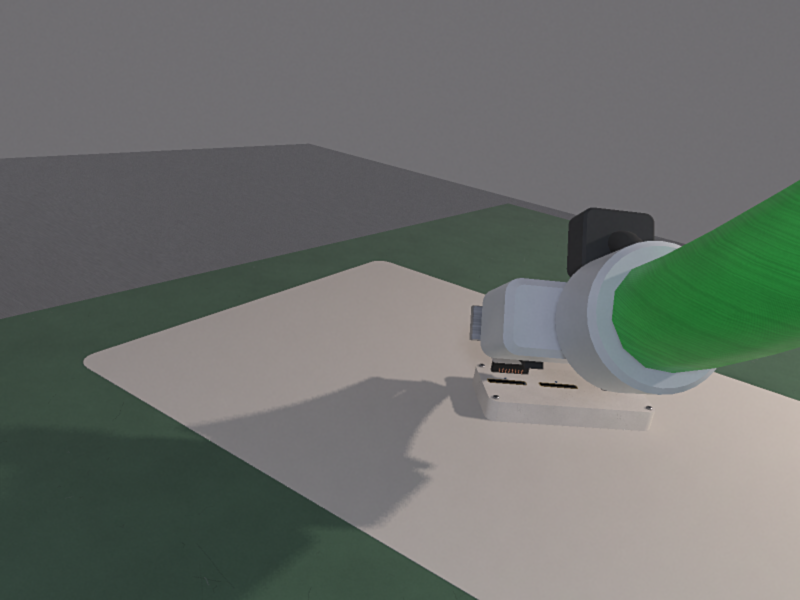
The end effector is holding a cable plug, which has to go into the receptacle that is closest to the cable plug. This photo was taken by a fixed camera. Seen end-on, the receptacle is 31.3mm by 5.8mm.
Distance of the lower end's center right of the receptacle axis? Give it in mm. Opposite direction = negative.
0.0
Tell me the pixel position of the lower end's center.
(509, 372)
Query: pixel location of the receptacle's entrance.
(507, 381)
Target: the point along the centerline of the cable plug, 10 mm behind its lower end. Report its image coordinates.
(511, 361)
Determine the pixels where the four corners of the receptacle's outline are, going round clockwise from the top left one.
(487, 378), (524, 381), (526, 385), (489, 382)
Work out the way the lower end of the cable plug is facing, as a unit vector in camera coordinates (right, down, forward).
[-0.13, 0.92, 0.38]
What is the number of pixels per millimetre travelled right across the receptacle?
1.3
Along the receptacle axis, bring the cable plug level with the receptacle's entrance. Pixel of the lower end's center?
(507, 381)
